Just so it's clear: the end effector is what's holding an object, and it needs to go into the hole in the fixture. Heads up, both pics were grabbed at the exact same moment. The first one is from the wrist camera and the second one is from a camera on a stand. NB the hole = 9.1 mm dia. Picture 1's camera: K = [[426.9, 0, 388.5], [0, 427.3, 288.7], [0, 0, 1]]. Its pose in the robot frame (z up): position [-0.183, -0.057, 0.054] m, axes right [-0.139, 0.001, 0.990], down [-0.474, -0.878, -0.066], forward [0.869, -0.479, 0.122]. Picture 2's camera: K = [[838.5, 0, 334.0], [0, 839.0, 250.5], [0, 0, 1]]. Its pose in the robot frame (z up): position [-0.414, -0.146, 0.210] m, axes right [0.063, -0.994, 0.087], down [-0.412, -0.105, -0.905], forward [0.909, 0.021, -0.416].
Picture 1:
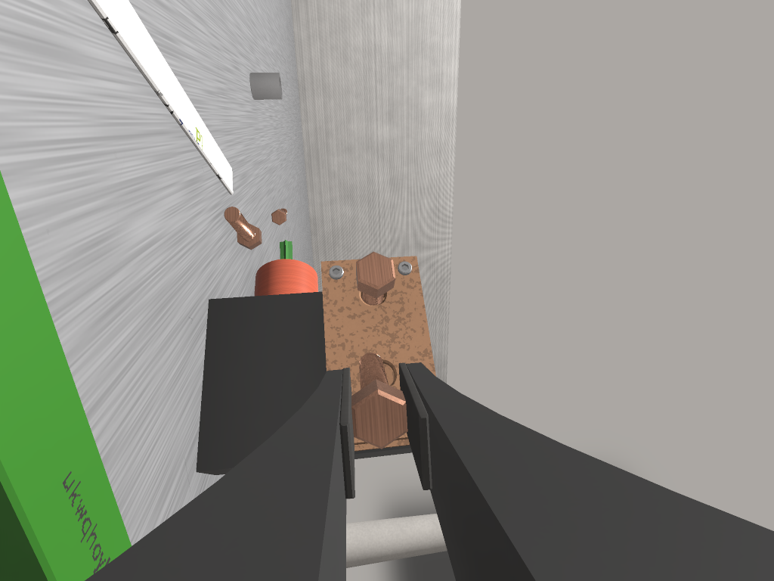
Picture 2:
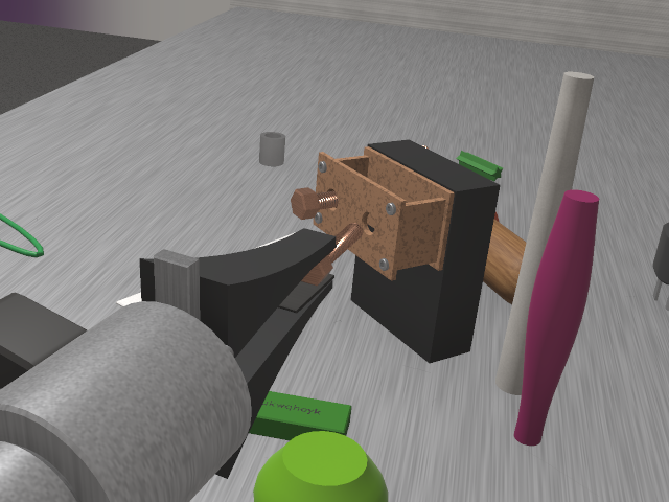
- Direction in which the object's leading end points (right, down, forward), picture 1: [-0.09, -0.11, 0.99]
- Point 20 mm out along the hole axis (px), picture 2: (330, 230)
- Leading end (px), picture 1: (370, 363)
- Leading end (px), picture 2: (355, 230)
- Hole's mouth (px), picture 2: (368, 223)
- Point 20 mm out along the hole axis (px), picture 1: (386, 357)

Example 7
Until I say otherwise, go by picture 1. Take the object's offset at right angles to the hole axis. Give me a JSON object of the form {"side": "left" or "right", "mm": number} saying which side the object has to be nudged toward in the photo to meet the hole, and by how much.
{"side": "right", "mm": 4.3}

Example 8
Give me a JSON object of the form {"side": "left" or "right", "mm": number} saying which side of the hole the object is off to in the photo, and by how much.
{"side": "left", "mm": 4.3}

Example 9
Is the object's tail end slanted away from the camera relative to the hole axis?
No

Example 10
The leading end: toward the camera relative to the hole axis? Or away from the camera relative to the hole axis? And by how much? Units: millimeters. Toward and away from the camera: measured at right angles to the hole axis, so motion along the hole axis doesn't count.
1.5 mm away

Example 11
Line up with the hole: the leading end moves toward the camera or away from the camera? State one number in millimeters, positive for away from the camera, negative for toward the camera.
-1.5
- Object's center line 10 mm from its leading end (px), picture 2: (345, 238)
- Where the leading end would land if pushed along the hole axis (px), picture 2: (364, 228)
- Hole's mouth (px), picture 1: (381, 374)
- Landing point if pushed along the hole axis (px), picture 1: (370, 367)
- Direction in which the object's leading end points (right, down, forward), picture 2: [0.43, -0.38, 0.82]

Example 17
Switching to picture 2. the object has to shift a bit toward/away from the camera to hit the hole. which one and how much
toward, 4.1 mm

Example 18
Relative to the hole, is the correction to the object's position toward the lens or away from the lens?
Toward the lens
